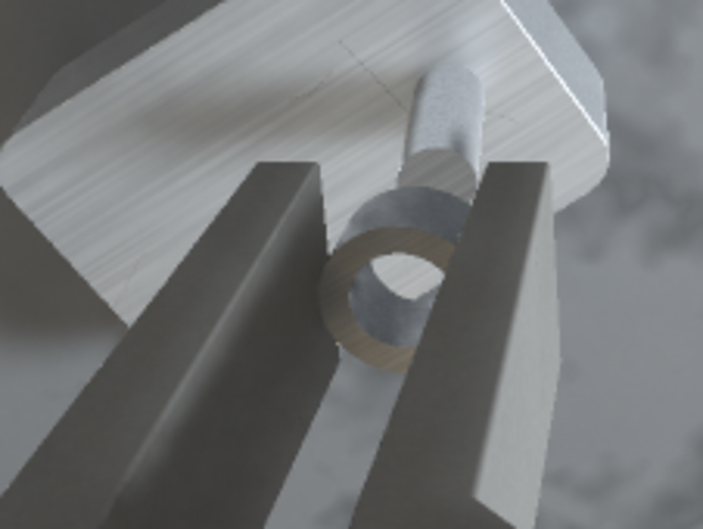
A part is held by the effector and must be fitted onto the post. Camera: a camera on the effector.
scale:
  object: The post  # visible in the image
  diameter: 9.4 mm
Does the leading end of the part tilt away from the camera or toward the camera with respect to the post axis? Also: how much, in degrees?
toward, 1.6 degrees

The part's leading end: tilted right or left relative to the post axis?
right

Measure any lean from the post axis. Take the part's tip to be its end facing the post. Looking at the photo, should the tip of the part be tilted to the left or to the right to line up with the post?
To the left.

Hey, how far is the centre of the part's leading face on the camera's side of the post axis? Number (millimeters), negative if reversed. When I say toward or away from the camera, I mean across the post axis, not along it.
5.0

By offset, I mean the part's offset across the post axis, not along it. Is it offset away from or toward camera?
Toward
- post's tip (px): (437, 183)
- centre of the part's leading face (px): (421, 256)
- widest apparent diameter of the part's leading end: 161 px
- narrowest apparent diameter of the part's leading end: 139 px
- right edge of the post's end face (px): (476, 187)
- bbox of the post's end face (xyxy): [396, 147, 476, 218]
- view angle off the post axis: 27.2 degrees
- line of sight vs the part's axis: 32.2 degrees
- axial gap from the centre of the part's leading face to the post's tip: 26.4 mm
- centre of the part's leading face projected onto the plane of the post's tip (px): (438, 144)
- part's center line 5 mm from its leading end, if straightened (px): (417, 281)
